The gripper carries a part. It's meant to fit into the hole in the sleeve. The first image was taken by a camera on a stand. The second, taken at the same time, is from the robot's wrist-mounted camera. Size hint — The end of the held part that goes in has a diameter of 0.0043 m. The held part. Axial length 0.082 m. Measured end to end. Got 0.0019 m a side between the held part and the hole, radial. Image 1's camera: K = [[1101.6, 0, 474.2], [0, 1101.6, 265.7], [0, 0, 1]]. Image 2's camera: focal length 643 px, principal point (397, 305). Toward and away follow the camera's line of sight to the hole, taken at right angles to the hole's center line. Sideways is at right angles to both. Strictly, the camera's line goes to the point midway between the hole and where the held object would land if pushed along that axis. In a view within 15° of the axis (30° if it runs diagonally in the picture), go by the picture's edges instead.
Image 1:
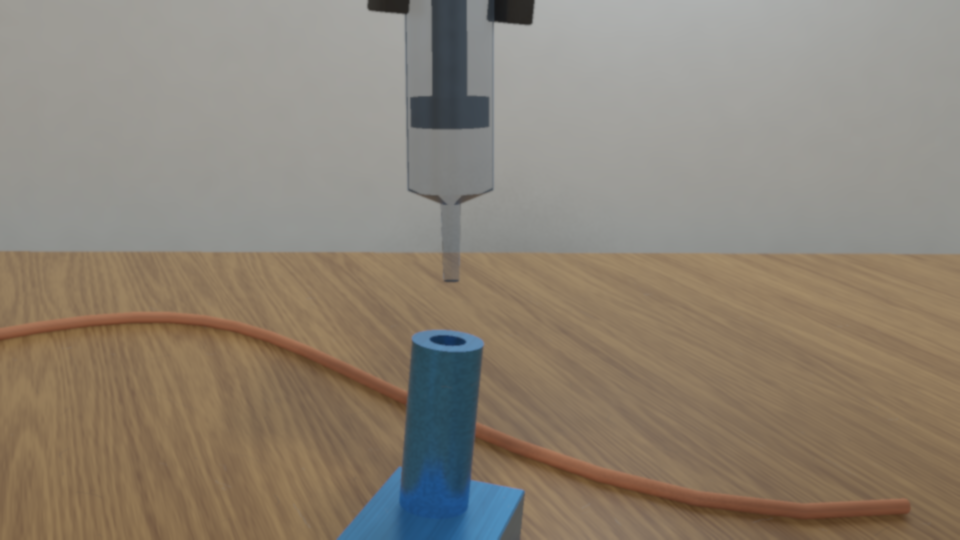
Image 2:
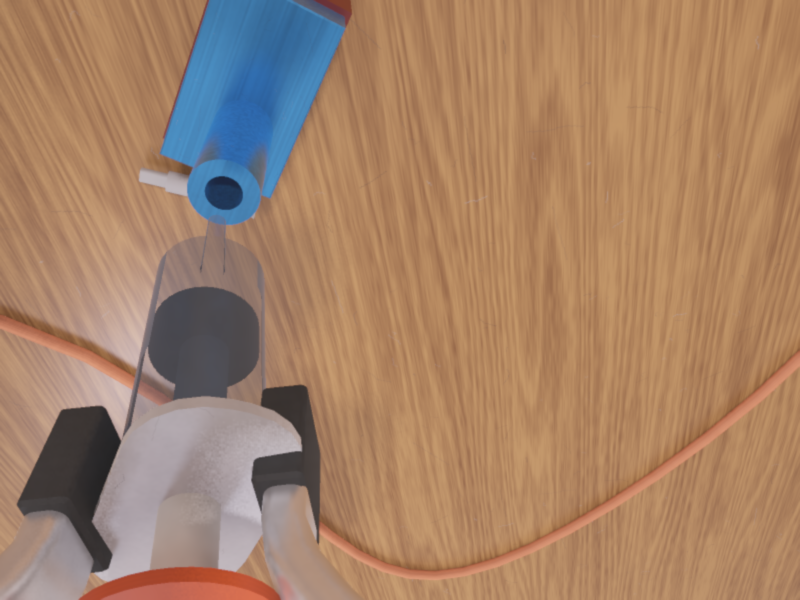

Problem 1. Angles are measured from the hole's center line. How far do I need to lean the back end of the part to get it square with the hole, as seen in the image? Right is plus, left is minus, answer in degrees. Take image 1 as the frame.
5°
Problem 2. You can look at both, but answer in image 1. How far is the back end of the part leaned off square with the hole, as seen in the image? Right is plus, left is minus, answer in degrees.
-5°
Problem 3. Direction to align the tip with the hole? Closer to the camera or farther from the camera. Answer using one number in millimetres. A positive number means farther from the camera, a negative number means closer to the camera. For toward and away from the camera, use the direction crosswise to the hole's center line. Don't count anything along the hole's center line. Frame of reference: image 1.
0
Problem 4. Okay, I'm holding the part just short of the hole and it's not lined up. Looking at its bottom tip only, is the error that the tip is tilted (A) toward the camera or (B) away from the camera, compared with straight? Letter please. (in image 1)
A
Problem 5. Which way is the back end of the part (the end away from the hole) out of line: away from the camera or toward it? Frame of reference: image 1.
Away from the camera
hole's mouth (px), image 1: (447, 340)
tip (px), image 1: (451, 280)
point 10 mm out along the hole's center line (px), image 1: (451, 295)
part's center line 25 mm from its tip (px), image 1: (450, 163)
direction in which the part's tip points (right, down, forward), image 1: [0.00, 0.98, 0.20]
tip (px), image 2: (217, 222)
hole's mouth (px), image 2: (224, 193)
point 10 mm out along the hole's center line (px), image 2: (217, 215)
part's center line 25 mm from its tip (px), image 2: (209, 298)
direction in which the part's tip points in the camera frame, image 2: [-0.17, -0.62, 0.77]
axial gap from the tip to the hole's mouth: 13 mm
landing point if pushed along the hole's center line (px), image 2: (225, 192)
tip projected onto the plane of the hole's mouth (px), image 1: (446, 340)
